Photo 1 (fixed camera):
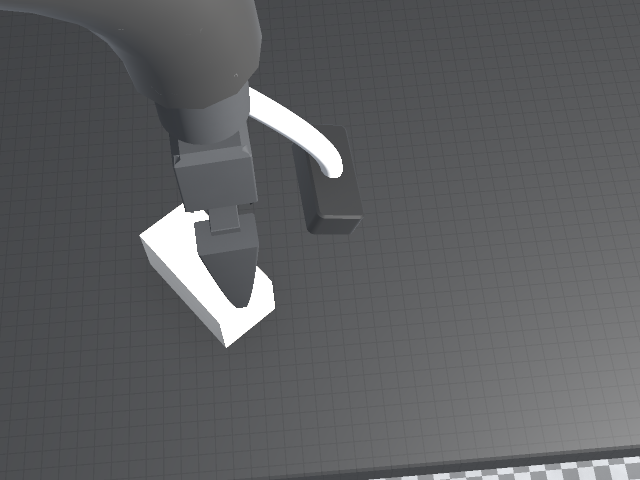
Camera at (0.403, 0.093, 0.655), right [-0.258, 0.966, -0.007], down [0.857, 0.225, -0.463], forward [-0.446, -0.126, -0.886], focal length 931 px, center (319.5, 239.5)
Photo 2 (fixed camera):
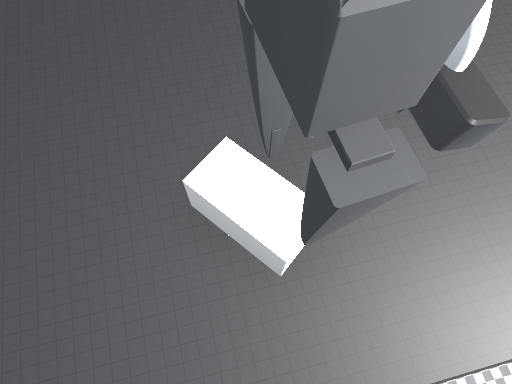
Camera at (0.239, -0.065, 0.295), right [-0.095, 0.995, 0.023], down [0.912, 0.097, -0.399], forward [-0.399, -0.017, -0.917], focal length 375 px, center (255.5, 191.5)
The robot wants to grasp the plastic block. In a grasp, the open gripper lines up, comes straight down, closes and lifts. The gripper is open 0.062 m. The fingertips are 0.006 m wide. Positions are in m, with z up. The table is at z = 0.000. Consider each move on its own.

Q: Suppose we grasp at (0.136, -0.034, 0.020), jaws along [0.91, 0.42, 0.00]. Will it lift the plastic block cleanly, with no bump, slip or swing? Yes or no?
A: No

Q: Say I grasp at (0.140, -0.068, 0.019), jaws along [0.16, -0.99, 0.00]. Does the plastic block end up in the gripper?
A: No.

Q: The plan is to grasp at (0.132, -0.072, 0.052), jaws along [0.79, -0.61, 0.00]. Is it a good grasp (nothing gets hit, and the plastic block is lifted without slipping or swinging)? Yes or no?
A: No

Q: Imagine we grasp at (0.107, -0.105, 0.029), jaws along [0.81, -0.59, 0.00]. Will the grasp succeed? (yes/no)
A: yes

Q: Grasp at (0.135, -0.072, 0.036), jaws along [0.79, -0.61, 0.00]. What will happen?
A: It's held firmly, and lifts cleanly.
